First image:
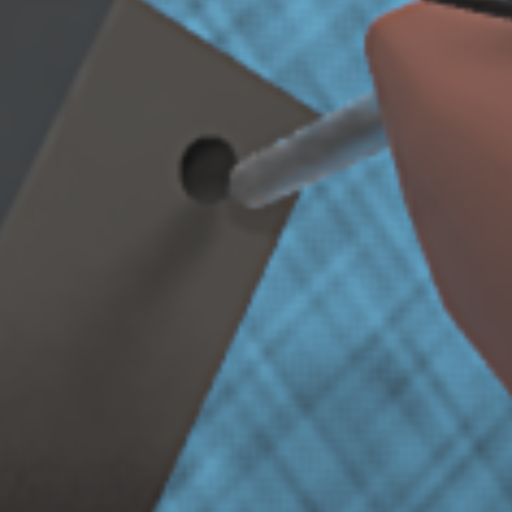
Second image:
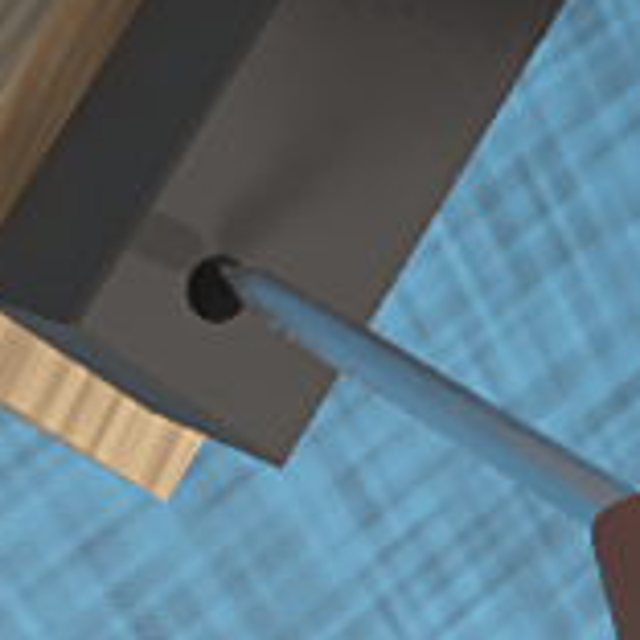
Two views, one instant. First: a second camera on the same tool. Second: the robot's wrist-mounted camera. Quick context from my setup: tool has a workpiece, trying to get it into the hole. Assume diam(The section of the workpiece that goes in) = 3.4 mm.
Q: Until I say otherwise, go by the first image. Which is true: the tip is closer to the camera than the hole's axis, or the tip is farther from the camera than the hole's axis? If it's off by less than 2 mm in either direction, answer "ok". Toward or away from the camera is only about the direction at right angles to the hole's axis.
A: ok
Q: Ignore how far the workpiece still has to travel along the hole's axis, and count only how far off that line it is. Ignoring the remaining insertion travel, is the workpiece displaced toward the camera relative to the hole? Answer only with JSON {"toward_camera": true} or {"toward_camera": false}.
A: {"toward_camera": false}
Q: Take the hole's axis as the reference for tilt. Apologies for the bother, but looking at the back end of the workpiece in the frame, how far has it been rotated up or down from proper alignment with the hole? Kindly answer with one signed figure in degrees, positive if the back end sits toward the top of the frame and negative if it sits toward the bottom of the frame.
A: +12°
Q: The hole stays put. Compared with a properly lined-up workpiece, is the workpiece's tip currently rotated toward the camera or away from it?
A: The tip is rotated 16° away from the camera.
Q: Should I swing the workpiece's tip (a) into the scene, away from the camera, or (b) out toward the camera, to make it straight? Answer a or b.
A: b
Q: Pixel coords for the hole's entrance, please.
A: (209, 169)
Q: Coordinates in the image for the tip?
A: (230, 194)
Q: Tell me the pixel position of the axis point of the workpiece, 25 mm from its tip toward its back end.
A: (355, 132)
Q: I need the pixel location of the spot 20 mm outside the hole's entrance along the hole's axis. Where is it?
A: (369, 197)
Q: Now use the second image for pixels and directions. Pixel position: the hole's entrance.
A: (218, 289)
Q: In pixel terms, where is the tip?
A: (222, 268)
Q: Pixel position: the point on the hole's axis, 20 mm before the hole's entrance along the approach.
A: (352, 323)
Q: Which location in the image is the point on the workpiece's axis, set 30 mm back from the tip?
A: (512, 447)
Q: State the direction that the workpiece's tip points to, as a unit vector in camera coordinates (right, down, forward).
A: [-0.56, -0.41, 0.72]
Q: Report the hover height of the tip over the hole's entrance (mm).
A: 1.9 mm
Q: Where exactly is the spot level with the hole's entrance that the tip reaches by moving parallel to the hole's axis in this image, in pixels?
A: (211, 265)
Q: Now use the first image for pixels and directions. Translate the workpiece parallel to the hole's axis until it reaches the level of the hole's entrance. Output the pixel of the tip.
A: (217, 192)
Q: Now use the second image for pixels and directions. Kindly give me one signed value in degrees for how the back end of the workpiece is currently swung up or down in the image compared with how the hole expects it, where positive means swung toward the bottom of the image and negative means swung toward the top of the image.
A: +12°
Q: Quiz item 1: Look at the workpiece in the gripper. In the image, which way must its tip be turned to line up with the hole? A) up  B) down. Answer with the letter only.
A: B
